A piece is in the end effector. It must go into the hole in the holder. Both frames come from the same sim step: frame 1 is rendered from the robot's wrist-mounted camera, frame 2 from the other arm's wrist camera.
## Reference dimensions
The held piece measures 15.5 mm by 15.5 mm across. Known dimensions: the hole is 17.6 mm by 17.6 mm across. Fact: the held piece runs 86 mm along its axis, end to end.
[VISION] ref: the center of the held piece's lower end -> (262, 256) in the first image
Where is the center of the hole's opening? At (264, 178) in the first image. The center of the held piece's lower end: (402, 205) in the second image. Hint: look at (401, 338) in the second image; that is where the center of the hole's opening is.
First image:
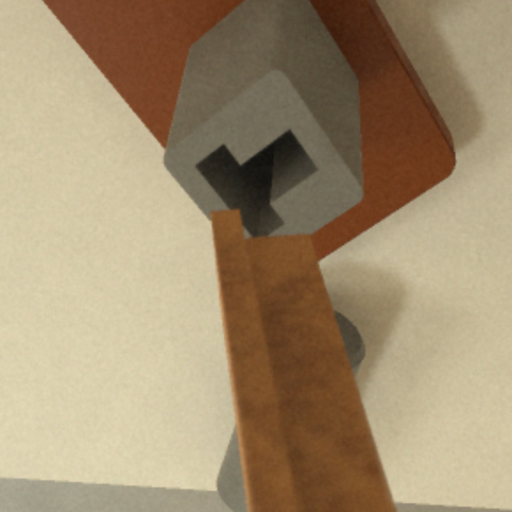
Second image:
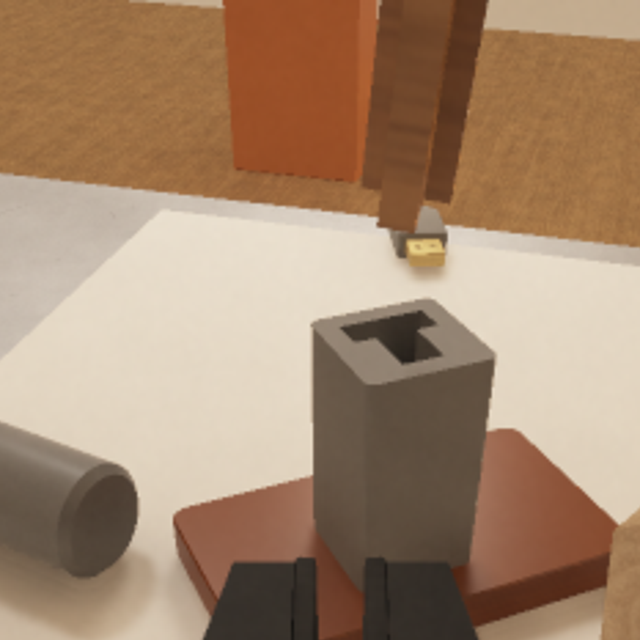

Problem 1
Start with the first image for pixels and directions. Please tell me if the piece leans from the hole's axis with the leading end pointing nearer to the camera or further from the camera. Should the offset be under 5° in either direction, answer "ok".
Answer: Further

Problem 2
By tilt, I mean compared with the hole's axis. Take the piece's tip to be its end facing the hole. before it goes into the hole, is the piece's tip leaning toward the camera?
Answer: no

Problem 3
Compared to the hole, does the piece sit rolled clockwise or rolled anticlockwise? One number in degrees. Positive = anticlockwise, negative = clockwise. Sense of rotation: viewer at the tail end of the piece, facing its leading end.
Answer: -35

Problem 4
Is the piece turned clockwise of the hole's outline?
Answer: Yes.
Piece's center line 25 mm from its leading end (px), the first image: (279, 331)

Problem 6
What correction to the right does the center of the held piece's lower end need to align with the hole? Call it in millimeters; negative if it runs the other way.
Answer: -0.8

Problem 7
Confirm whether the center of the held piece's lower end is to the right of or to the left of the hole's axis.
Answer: Right
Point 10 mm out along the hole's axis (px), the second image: (404, 285)
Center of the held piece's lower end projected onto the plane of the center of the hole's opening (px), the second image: (395, 339)

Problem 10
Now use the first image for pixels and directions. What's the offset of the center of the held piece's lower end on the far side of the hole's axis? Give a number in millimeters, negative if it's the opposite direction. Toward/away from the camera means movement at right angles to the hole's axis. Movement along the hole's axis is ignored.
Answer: 0.9

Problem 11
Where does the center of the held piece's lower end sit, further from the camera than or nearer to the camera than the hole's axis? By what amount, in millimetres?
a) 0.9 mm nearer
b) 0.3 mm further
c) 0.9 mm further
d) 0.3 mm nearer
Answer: c
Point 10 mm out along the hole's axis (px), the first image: (262, 206)
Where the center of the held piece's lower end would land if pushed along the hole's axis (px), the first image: (268, 184)
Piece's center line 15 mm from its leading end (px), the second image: (415, 113)

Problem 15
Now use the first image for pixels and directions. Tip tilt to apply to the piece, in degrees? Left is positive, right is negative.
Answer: -8°

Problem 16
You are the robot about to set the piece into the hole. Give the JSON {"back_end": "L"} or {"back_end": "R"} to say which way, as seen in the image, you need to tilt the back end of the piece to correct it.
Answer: {"back_end": "L"}
